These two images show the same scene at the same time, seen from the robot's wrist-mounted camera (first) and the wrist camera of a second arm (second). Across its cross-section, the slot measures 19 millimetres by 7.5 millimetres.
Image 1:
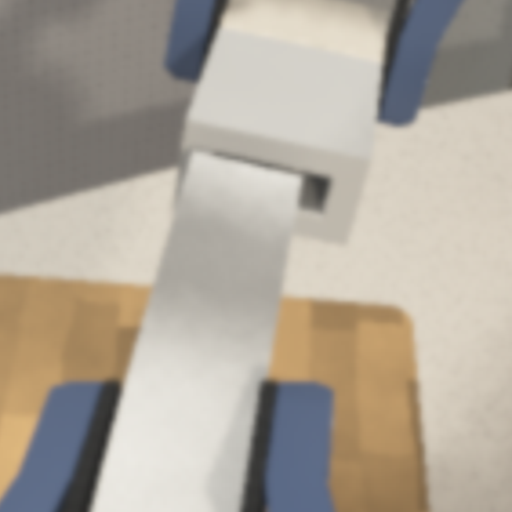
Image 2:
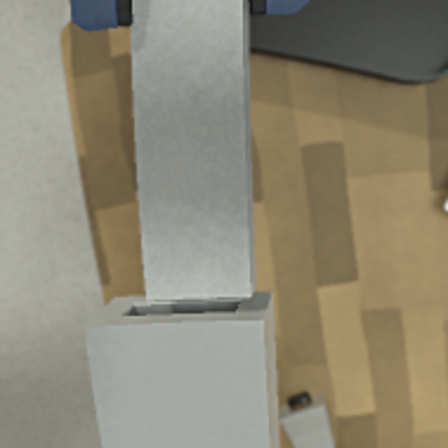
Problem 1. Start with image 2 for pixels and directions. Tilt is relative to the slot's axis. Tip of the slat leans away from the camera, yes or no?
No
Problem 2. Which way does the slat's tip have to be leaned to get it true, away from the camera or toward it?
Away
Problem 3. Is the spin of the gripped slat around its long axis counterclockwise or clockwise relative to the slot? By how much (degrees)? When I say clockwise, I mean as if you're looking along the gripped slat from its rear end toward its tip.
clockwise, 2°
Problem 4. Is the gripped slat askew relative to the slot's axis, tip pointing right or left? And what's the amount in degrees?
0°
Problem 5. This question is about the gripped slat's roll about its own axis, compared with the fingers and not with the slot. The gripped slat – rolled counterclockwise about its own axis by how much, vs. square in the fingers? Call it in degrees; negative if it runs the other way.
-16
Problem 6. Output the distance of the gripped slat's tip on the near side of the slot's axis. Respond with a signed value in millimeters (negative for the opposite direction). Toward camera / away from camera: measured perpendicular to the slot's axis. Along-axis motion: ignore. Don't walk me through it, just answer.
3.1
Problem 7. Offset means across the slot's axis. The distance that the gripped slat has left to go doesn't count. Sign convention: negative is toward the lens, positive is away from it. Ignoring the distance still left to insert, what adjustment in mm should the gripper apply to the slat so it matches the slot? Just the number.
3.1
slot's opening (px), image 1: (268, 184)
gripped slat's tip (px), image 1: (244, 177)
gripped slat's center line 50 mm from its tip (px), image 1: (188, 422)
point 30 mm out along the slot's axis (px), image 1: (241, 310)
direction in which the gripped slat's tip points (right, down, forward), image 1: [0.03, -0.73, 0.68]
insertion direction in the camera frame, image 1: [0.02, -0.71, 0.70]
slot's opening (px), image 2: (182, 307)
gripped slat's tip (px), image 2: (201, 295)
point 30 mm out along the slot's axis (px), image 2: (170, 130)
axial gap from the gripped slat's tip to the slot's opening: 2.6 mm
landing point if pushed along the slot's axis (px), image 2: (202, 310)
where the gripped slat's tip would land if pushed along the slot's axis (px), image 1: (246, 168)
